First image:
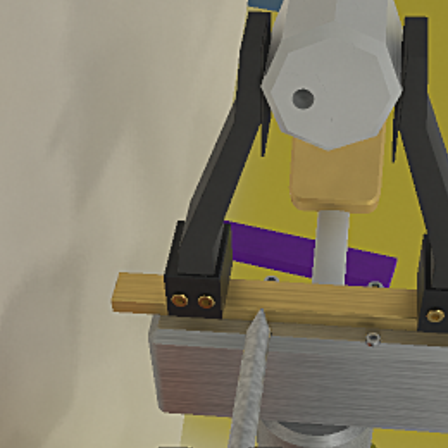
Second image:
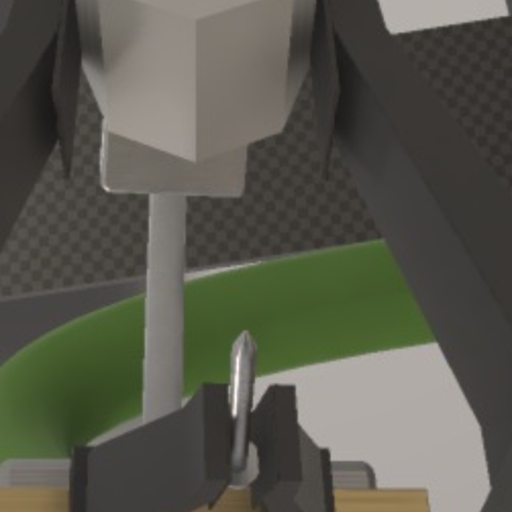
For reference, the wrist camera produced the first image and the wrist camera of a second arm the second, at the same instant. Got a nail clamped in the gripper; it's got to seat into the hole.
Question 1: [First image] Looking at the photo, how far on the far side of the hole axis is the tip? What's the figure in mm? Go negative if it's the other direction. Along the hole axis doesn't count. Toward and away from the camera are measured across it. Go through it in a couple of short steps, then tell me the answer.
Tip at (262, 309), hole at (303, 99)
Gap along the axis ≈ 68.7 mm
Pushed straight in, it lands at (291, 119)
Its miss has a component of 21.7 px farther from the camera
Scale that way ≈ 3.72 px/mm
Offset = 21.7 / 3.72 = 5.8 mm
Final answer: 5.8

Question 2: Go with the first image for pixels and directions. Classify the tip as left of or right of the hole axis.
left

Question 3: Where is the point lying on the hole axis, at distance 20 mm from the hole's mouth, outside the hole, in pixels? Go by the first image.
(296, 146)

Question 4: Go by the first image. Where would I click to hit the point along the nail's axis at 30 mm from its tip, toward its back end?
(244, 422)

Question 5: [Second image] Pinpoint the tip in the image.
(245, 331)

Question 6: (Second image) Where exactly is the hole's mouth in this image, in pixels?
(239, 81)

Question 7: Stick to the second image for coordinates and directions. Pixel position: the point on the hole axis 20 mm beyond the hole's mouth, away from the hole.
(236, 158)

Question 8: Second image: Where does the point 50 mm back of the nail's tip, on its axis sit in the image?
(238, 438)

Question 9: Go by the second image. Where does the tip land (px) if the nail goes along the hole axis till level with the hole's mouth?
(260, 112)
